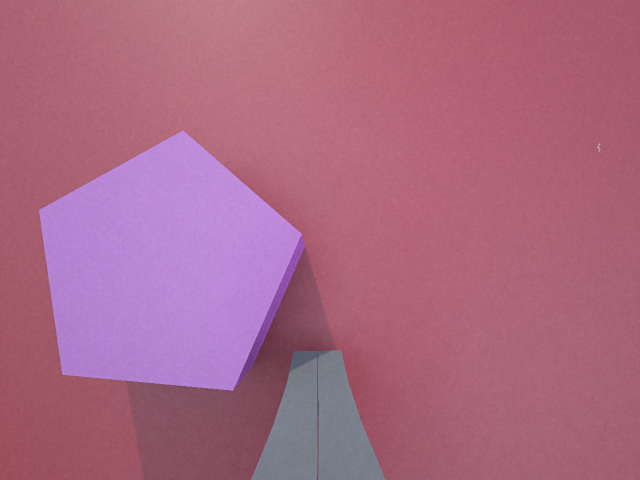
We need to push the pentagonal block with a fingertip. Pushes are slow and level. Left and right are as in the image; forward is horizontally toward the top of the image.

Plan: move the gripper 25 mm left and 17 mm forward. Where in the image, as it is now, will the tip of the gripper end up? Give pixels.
[236, 305]

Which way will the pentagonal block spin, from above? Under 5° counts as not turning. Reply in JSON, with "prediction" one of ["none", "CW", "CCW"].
{"prediction": "none"}
